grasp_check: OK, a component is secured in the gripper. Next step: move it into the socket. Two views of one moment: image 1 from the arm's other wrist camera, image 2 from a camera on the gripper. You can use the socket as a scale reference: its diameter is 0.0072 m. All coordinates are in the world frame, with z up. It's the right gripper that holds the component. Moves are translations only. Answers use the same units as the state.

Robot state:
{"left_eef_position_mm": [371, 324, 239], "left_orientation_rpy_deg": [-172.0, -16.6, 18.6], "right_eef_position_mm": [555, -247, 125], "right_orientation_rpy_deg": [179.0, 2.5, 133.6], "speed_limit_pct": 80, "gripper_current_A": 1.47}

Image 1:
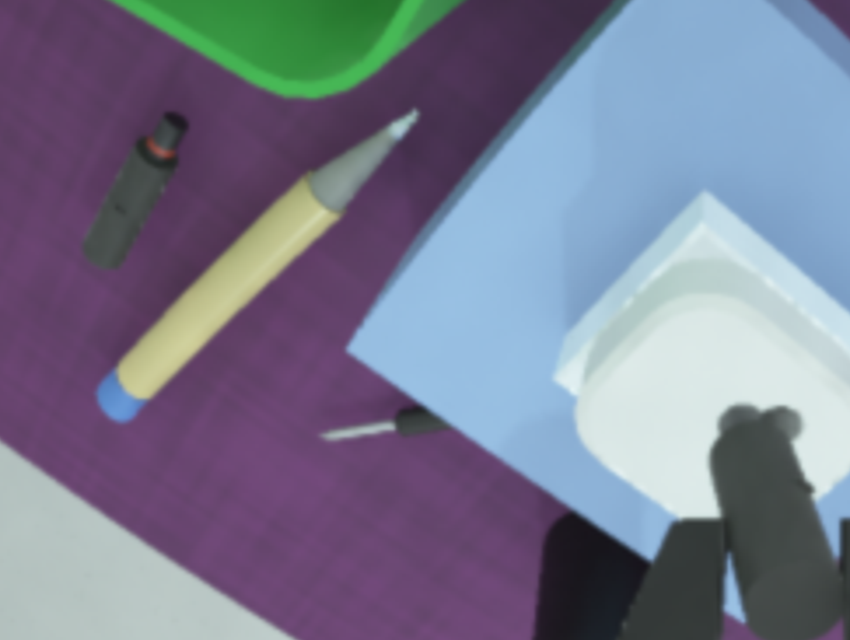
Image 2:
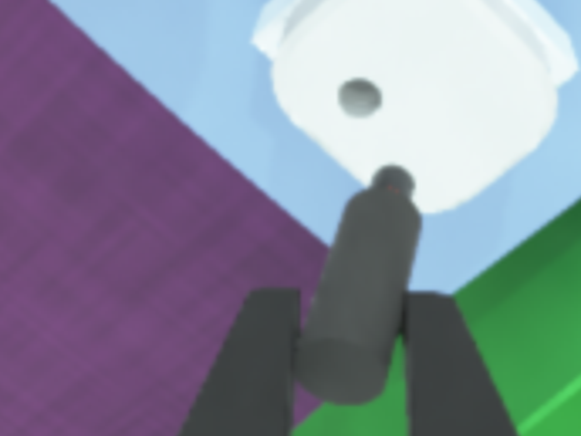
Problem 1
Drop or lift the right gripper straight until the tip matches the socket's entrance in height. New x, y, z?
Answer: [555, -247, 113]
